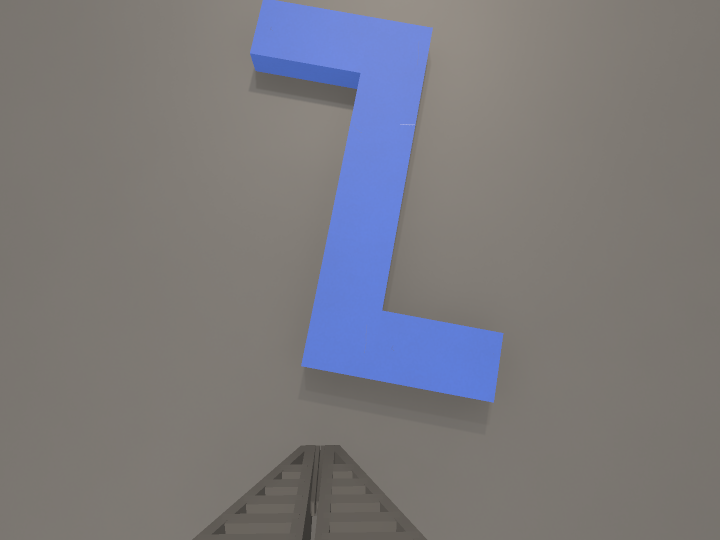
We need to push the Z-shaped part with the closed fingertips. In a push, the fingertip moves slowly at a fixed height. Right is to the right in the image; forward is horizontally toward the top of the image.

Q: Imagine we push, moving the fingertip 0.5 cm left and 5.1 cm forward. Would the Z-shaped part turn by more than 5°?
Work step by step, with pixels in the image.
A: The push goes from (320, 451) to (305, 283).
In the image, it goes mostly up.
The center of mass is at (370, 192).
The push's line passes left of the center of mass.
Pushing up, left of the center of mass, turns it clockwise.
Answer: Yes.

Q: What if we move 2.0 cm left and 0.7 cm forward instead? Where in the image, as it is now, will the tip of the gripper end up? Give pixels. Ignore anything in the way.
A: (253, 426)
